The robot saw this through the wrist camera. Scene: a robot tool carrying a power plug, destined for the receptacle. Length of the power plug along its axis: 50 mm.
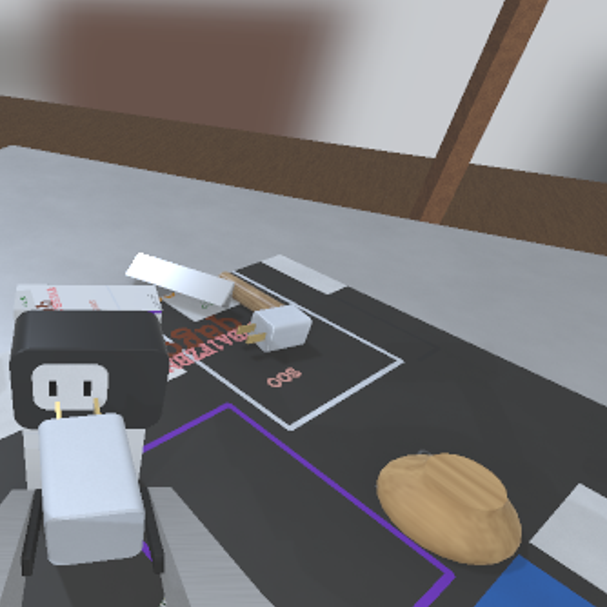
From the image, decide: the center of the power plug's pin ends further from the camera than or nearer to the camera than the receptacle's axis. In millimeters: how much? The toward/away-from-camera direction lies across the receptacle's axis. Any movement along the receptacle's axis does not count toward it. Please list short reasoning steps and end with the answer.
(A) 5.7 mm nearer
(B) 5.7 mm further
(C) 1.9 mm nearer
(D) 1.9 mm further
Tip at [76, 405], receptacle at [70, 388]
Gap along the axis ≈ 15.7 mm
Pushed straight in, it lands at [75, 376]
Its miss has a component of 12.0 px nearer to the camera
Scale that way ≈ 2.11 px/mm
Offset = 12.0 / 2.11 = 5.7 mm
So: A
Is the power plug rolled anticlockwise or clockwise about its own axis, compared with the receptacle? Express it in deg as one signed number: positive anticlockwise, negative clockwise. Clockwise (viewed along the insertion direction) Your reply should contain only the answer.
3
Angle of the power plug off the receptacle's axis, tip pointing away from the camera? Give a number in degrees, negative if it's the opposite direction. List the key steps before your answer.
Tip at [76, 405]
30 mm back along its center line: [87, 479]
If it were straight, that would be at [78, 476]
The difference has a component of 3.0 px further from the camera
At about 2.23 px/mm, that's 3.0 / 2.23 = 1.3 mm
Its rear end leans asin(1.3 / 30) = 2° that way, so its tip points nearer to the camera
So: -2
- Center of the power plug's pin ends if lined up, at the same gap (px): [70, 418]
